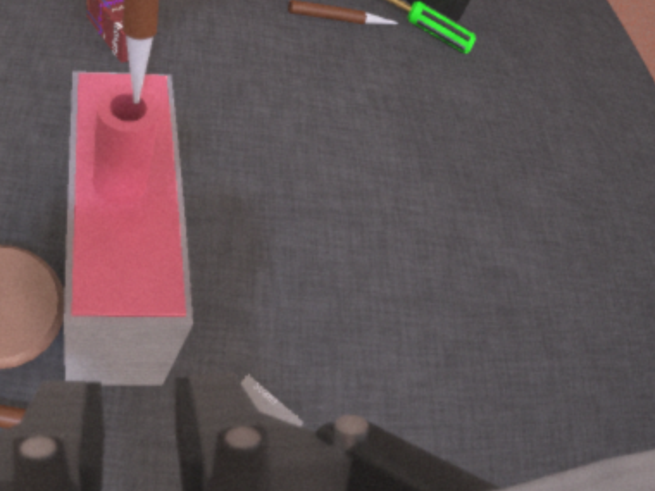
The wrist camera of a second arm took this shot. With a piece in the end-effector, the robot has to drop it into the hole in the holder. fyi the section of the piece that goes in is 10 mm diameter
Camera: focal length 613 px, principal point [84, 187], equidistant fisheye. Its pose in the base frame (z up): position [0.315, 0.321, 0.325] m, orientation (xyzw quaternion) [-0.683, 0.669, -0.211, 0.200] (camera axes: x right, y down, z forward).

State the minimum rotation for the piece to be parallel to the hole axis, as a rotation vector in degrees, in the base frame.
[2, -6, 0]

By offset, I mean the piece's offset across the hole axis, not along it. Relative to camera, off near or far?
Far

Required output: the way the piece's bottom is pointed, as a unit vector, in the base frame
[-0.11, -0.04, -0.99]

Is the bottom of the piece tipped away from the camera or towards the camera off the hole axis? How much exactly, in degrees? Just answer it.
Towards, 6 degrees

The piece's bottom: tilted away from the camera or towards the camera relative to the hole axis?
Towards

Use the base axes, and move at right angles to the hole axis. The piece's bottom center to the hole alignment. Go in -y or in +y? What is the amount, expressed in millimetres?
+y, 2.9 mm
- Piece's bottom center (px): [136, 101]
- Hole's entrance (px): [128, 107]
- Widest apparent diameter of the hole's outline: 38 px
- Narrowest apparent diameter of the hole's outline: 28 px
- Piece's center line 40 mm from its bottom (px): [140, 15]
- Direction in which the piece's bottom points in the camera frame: [0.02, 0.65, 0.76]
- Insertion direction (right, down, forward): [-0.02, 0.56, 0.83]
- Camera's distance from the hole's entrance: 23.9 cm
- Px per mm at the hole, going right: 2.6
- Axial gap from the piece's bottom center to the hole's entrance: 2.1 mm
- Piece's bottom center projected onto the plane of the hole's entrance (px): [135, 104]
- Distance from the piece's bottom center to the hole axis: 3.3 mm
